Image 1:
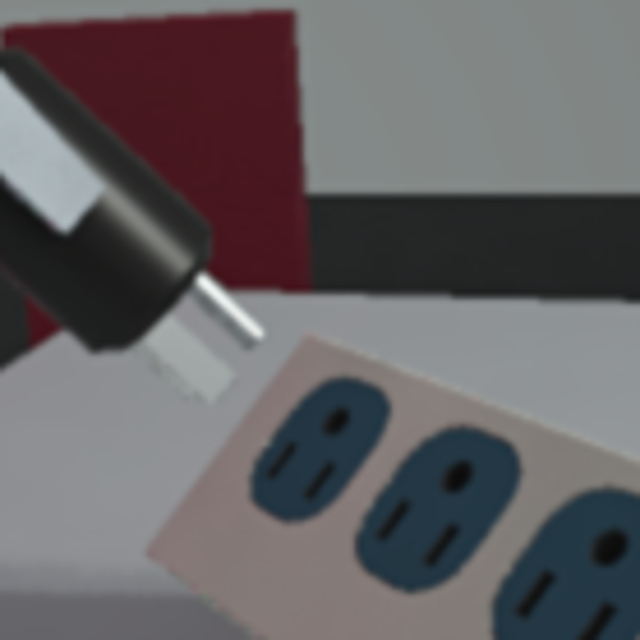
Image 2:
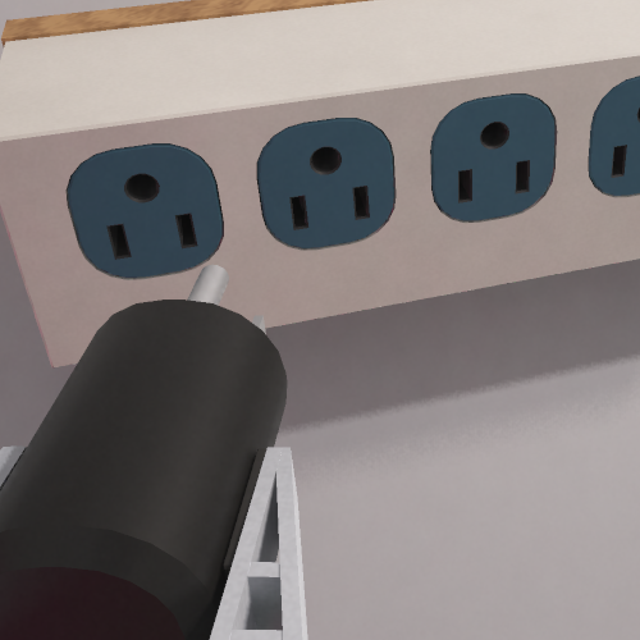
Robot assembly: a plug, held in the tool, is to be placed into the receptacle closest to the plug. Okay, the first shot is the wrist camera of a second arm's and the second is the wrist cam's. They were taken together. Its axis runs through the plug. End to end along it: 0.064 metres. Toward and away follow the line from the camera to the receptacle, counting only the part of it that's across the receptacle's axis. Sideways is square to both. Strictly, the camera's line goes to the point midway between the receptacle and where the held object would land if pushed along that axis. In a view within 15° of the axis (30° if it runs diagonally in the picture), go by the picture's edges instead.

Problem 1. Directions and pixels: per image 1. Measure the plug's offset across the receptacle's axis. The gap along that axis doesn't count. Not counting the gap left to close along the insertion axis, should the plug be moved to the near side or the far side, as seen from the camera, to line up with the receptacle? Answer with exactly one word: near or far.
far
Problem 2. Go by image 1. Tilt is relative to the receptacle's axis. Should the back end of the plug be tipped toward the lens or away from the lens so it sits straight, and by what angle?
Toward the lens, 18°
